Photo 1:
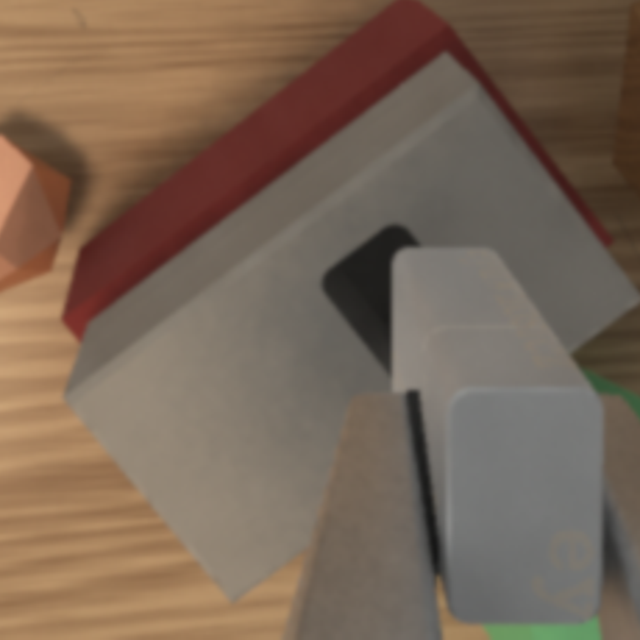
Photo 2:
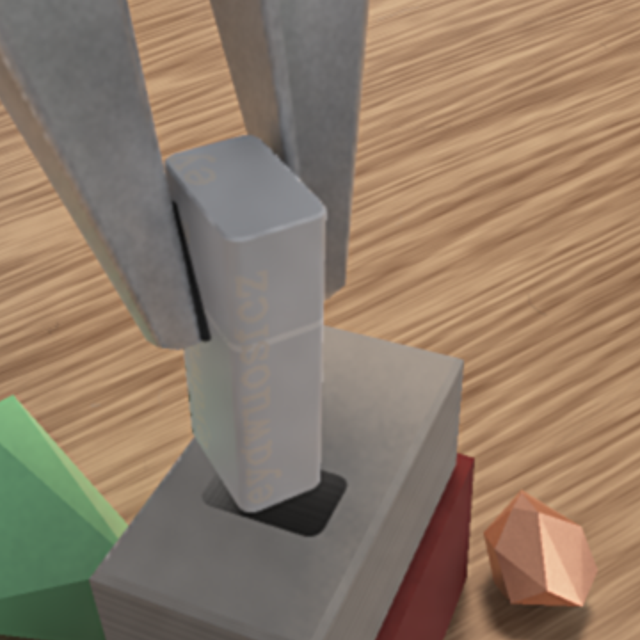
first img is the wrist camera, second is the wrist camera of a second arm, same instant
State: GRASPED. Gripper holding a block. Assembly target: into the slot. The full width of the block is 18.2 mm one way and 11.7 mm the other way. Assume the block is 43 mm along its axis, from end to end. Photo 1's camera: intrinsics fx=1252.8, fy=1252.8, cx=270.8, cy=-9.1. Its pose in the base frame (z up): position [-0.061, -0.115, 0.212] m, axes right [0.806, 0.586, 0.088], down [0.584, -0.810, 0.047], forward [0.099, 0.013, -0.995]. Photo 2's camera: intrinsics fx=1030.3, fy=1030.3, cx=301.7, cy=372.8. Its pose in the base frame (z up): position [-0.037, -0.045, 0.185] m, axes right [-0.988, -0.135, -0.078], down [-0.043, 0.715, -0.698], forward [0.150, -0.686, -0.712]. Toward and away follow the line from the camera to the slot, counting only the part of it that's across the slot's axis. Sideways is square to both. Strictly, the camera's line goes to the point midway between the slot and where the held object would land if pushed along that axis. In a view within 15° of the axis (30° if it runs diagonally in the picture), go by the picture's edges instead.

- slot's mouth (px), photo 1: [404, 310]
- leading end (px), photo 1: [445, 329]
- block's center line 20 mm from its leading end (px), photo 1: [475, 396]
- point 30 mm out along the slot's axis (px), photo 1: [444, 423]
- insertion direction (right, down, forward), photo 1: [-0.02, -0.10, 0.99]
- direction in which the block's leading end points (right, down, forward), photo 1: [0.00, -0.04, 1.00]
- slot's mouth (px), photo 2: [274, 490]
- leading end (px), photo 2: [254, 454]
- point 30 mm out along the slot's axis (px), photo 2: [260, 326]
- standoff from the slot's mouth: 1.0 cm
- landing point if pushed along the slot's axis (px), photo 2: [259, 505]
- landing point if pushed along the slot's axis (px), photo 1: [431, 296]
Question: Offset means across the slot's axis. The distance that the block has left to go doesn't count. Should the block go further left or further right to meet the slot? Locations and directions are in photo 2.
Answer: right
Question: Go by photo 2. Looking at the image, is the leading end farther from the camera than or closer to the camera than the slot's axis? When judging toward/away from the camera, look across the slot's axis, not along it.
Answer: closer
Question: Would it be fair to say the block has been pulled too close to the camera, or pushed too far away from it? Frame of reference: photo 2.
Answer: pulled
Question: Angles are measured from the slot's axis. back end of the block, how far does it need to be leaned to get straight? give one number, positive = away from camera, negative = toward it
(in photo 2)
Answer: +3°
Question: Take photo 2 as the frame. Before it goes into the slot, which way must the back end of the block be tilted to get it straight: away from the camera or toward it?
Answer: The back end must be tilted 3° away from the camera.
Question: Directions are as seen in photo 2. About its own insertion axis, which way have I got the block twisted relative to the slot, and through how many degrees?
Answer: Clockwise, through 38 degrees.
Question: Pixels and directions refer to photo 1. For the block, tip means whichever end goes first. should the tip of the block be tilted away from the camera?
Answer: no
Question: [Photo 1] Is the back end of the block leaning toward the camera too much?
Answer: Yes
